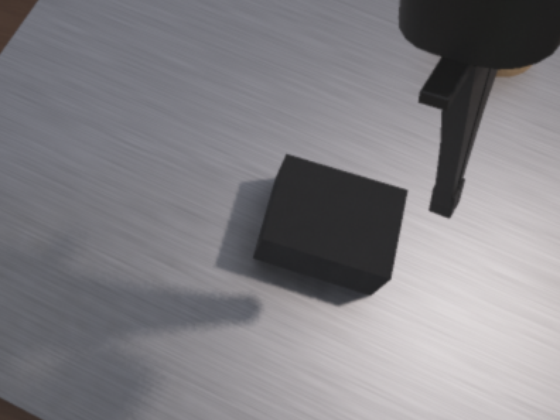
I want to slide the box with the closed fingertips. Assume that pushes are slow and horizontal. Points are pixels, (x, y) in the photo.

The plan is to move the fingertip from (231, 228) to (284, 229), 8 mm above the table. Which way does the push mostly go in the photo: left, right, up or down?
right

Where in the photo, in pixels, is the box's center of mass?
(328, 224)

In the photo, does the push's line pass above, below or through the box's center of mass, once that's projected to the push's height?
Through it

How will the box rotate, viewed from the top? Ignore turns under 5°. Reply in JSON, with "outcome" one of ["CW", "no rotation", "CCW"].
{"outcome": "no rotation"}
